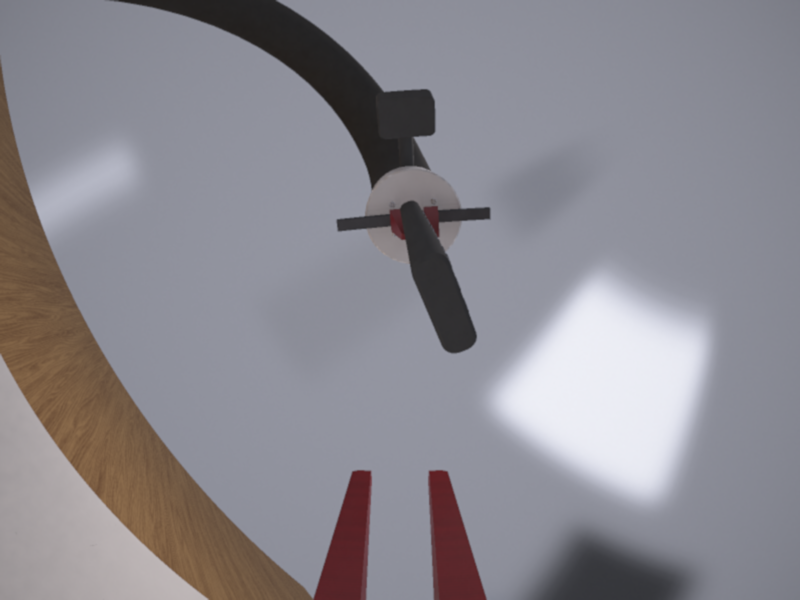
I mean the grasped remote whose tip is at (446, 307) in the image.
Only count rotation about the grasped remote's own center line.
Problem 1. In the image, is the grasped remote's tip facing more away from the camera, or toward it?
Toward
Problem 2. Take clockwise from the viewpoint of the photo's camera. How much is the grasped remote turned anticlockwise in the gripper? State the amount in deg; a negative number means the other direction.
18.0
